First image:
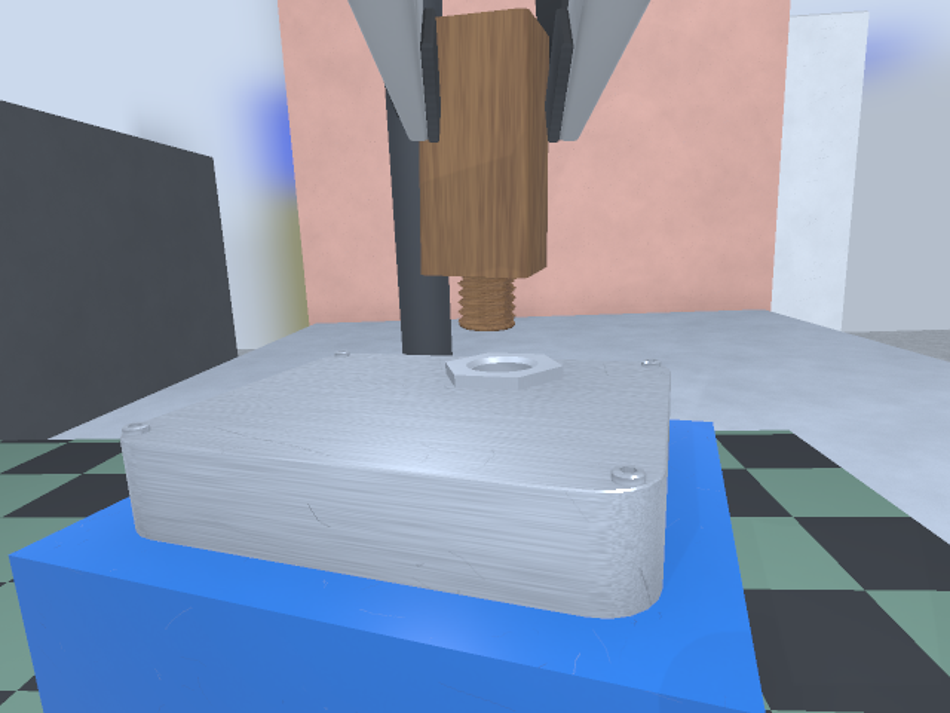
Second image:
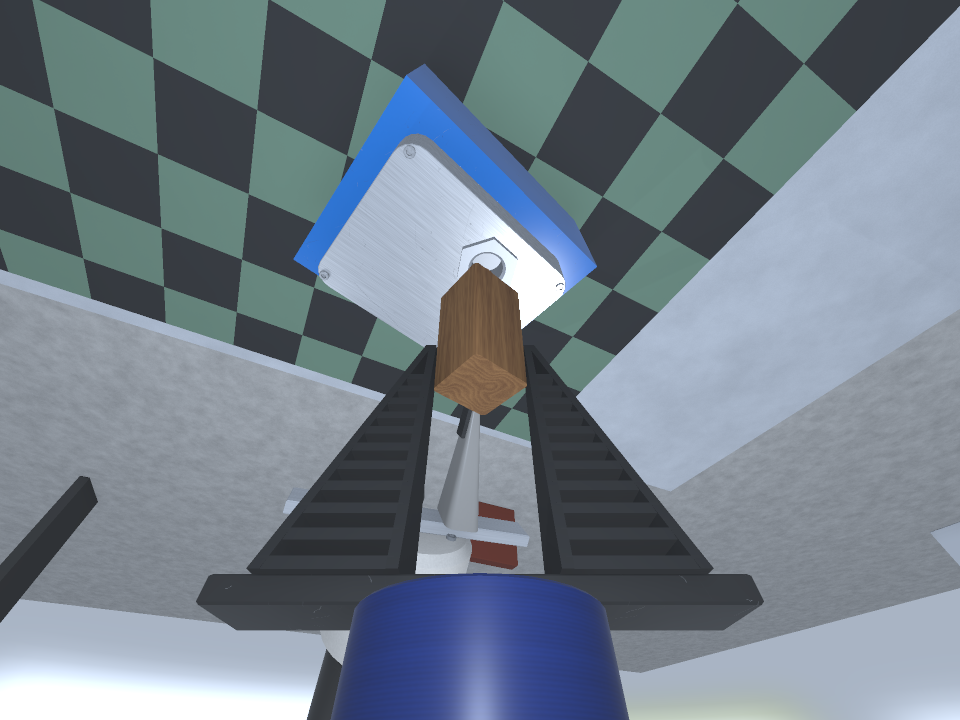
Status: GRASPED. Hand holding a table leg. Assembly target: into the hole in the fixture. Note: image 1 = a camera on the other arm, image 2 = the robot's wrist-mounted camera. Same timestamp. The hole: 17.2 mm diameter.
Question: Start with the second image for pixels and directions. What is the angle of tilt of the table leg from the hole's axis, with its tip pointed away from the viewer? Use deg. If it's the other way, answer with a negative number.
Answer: -4
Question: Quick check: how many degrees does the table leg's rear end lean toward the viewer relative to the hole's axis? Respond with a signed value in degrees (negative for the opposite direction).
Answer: -4
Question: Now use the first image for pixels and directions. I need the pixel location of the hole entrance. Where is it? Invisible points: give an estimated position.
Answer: (502, 363)
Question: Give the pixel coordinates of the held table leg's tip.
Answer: (487, 325)
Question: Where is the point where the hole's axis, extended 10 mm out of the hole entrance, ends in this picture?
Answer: (501, 328)
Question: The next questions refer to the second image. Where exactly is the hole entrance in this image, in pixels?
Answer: (486, 269)
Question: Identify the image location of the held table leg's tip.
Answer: (479, 279)
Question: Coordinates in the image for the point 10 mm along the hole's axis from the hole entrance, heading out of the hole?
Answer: (487, 278)
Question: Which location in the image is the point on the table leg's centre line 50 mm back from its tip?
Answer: (479, 346)
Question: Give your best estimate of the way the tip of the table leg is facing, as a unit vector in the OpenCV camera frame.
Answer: [-0.01, -0.71, 0.70]
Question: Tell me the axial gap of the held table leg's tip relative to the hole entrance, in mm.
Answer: 11.1 mm
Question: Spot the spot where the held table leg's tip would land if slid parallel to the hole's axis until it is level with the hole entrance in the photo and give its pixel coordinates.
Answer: (479, 269)
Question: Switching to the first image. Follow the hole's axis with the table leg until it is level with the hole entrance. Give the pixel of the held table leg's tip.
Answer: (488, 365)
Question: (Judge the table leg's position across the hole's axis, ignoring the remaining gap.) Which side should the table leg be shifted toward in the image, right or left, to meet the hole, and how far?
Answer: Right, 3.8 mm
